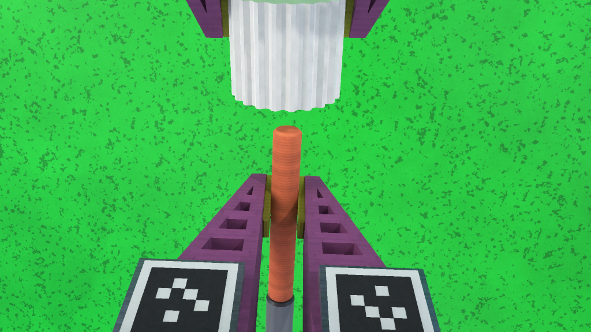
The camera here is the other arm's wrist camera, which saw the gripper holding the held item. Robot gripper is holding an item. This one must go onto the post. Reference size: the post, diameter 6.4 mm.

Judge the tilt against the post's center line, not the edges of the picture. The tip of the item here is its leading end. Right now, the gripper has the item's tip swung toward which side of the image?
Right
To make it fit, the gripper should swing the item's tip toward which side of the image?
Left
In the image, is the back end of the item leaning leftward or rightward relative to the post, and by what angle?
Leftward, 2°
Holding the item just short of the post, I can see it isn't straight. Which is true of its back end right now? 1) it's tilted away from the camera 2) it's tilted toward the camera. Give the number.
2
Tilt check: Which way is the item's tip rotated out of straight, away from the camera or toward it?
The tip is rotated 3° away from the camera.
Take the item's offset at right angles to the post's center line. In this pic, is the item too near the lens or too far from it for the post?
Too far
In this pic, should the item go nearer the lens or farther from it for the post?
Nearer
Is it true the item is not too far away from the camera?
No
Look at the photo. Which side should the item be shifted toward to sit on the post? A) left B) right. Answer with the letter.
B
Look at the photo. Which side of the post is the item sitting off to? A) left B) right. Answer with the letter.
A
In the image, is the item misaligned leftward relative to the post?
Yes
